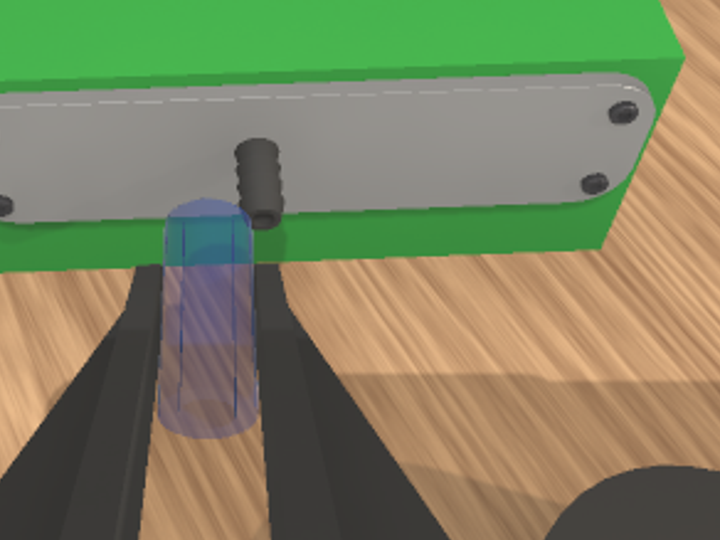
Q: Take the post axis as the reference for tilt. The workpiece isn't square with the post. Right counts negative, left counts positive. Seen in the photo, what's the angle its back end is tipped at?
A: 2°
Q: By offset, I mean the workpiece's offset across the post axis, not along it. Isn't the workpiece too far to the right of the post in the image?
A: No
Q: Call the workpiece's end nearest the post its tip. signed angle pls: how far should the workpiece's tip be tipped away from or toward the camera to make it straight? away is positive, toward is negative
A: -3°
